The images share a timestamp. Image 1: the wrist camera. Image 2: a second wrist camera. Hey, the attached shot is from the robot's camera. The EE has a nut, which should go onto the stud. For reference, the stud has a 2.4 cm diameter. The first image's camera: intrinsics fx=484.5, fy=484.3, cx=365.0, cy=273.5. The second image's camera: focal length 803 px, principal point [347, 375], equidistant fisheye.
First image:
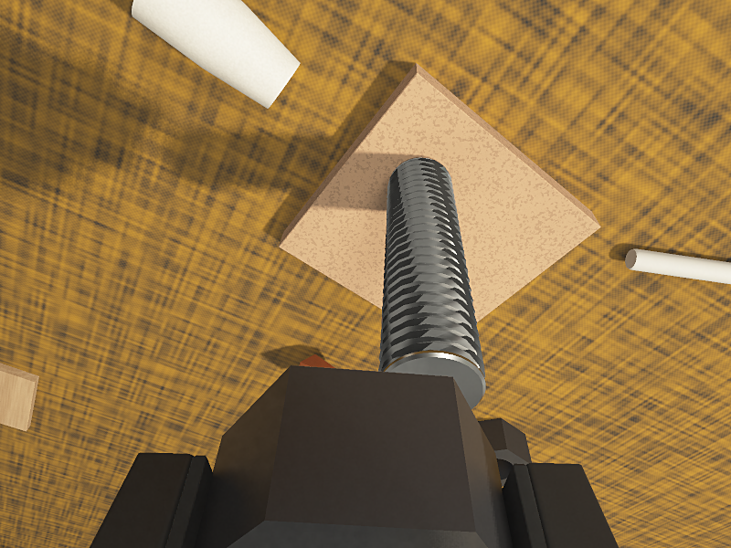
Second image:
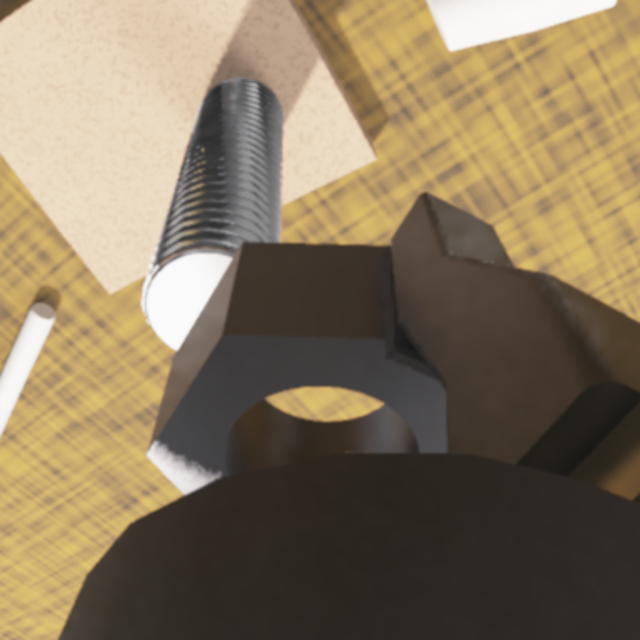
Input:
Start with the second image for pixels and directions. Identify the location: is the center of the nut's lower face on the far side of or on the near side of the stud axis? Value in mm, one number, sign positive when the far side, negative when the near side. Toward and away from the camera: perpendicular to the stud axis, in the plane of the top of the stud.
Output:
-8
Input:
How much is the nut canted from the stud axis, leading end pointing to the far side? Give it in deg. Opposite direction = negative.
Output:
-1
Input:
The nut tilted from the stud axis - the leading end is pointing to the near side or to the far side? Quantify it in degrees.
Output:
Near side, 1°
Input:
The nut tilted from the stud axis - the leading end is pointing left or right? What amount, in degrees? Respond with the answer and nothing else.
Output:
Right, 4°
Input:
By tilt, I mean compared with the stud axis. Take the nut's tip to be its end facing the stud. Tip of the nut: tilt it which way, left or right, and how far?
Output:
4° to the left
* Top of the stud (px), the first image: [431, 391]
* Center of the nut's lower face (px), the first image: [360, 443]
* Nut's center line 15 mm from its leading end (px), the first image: [358, 542]
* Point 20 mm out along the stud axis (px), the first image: [437, 478]
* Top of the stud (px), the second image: [209, 309]
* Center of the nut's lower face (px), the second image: [326, 358]
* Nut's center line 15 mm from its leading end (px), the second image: [323, 431]
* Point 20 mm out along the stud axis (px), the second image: [199, 383]
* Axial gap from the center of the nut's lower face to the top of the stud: 23 mm
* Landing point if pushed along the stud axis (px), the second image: [321, 275]
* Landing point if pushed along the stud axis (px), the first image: [368, 341]
